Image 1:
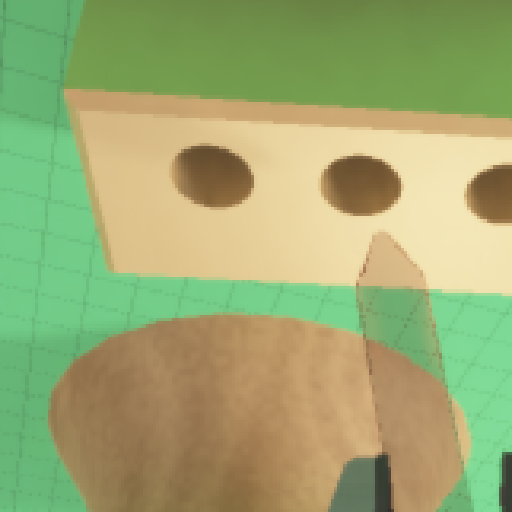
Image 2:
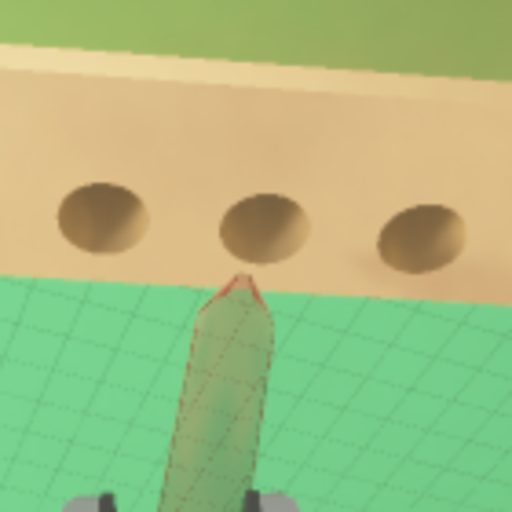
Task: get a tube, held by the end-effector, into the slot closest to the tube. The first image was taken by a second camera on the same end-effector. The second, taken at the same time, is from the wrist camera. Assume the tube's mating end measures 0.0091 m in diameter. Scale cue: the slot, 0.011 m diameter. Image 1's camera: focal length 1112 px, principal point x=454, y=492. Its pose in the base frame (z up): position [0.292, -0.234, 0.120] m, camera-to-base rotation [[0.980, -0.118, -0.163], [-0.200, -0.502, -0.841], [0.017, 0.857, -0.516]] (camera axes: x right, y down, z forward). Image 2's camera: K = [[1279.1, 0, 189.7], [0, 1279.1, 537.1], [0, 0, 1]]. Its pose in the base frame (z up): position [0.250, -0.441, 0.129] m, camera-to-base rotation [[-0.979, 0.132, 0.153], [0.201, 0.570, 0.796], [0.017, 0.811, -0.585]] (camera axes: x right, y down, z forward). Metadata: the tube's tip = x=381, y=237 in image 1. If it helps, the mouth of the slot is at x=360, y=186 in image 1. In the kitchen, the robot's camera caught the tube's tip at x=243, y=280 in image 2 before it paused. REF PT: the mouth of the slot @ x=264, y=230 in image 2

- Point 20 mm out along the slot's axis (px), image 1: x=356, y=301
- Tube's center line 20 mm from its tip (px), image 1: x=405, y=362
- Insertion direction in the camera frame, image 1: [-0.02, -0.86, 0.52]
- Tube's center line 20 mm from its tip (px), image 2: x=222, y=400
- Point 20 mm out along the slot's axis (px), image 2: x=273, y=349
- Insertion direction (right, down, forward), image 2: [-0.02, -0.81, 0.59]
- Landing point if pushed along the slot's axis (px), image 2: x=240, y=228
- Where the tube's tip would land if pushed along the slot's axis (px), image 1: x=382, y=187
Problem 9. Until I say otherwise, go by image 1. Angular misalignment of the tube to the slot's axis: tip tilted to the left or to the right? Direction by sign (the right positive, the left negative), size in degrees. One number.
-9
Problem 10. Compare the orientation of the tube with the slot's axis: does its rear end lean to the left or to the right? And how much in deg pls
9 degrees right
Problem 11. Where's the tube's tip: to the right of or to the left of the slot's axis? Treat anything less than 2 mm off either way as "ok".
Right
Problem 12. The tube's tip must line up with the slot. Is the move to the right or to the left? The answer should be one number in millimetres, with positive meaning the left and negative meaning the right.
3.0
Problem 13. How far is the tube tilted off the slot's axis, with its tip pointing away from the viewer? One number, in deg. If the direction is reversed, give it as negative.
-2
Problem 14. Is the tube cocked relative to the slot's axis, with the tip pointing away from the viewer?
No
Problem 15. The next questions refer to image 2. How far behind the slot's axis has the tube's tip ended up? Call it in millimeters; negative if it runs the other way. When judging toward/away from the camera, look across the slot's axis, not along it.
-0.5
